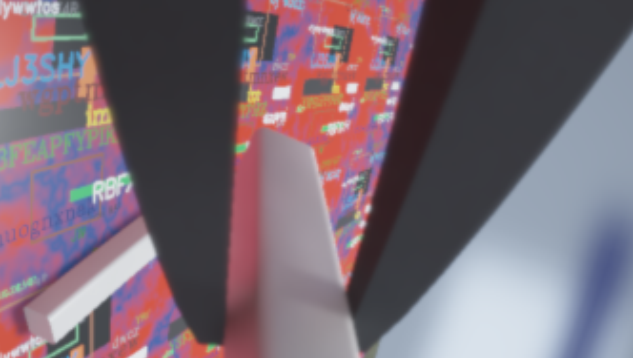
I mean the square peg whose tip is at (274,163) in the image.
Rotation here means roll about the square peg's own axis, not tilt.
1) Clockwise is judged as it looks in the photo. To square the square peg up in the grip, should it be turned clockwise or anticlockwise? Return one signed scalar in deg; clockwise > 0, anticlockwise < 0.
-20
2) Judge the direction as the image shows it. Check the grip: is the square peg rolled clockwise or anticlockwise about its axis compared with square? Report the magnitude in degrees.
Clockwise, 20 degrees
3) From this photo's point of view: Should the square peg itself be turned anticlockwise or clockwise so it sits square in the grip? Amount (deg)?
Anticlockwise, 20 degrees
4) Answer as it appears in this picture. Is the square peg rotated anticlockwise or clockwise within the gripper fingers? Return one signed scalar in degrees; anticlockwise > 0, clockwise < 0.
-20
